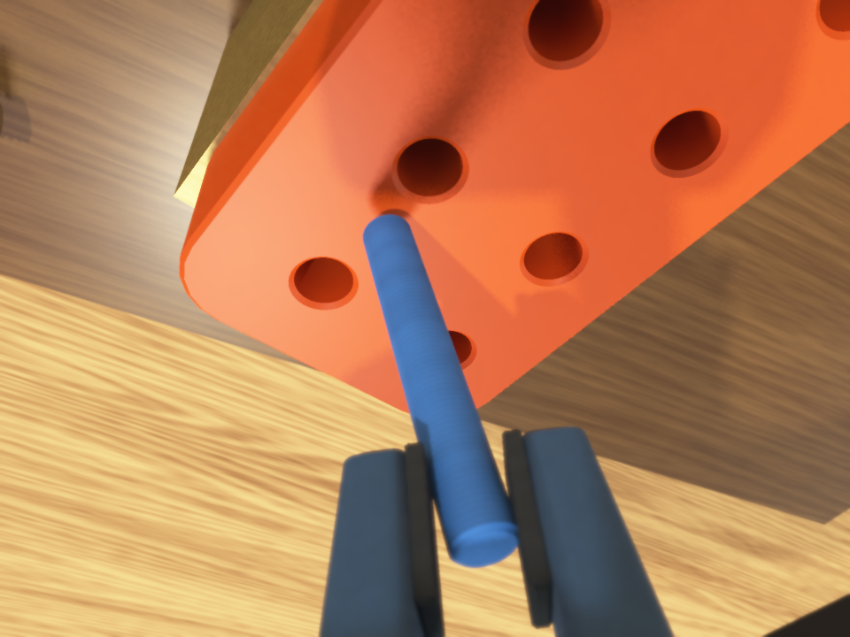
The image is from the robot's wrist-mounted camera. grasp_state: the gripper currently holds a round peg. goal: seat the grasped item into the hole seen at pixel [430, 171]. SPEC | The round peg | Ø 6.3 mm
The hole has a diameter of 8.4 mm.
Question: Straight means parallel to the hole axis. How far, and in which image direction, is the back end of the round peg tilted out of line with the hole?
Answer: 9° to the right
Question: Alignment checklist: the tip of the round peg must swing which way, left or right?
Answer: right
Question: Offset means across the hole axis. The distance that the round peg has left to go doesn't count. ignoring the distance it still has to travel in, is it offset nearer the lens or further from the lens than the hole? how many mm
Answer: further from the lens, 6.4 mm
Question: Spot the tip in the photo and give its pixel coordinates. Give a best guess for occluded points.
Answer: (386, 233)
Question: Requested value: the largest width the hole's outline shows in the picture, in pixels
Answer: 67 px
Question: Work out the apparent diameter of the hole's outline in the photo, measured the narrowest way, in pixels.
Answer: 58 px
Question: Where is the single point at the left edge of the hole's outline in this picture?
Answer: (397, 174)
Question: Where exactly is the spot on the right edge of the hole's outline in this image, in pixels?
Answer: (463, 168)
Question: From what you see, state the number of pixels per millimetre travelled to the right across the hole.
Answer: 7.9
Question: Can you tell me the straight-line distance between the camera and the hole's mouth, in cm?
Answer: 9.2 cm
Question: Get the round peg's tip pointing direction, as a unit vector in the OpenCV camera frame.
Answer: [-0.22, -0.65, 0.72]
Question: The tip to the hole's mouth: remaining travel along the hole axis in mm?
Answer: 3.4 mm
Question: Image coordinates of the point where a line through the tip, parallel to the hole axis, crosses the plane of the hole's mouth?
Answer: (385, 218)
